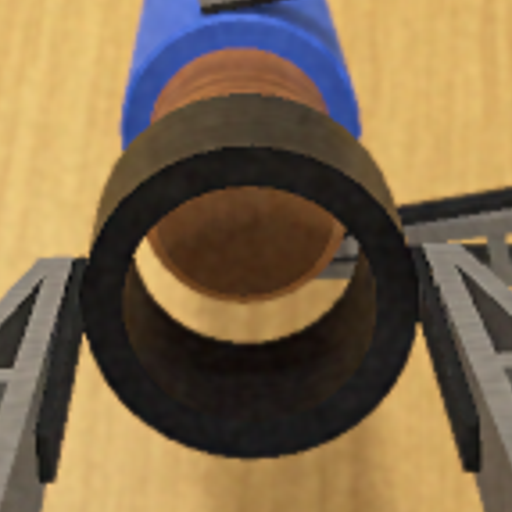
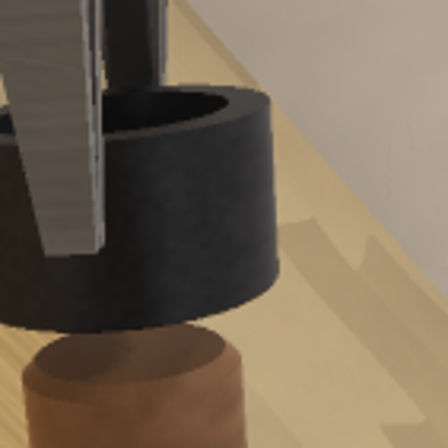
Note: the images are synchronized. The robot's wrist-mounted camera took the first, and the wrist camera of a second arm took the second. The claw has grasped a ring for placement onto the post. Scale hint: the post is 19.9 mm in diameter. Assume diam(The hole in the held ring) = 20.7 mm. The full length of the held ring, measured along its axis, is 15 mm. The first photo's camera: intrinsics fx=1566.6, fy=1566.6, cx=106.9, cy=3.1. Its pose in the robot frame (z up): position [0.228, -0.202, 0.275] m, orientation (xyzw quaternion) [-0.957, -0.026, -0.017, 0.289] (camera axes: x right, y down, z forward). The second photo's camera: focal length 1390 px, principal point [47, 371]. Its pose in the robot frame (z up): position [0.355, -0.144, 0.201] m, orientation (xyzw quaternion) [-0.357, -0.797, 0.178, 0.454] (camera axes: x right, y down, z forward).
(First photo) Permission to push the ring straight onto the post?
Yes. It's lined up and straight, so guide it straight on.

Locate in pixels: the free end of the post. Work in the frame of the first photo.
[244, 211]

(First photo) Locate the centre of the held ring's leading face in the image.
[245, 237]

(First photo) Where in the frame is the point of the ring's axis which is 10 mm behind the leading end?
[247, 280]

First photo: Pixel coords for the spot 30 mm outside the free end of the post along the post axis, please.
[251, 352]

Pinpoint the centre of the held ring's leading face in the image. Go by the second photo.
[122, 284]

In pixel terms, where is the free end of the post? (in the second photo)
[129, 350]

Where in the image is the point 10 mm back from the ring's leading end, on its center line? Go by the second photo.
[112, 173]

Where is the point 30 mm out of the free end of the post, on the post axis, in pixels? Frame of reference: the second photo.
[98, 9]

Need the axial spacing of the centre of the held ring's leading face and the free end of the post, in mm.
6.2 mm

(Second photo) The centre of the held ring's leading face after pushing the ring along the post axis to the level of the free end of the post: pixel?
[128, 350]

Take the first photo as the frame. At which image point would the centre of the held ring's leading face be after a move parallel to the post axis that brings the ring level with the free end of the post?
[244, 212]
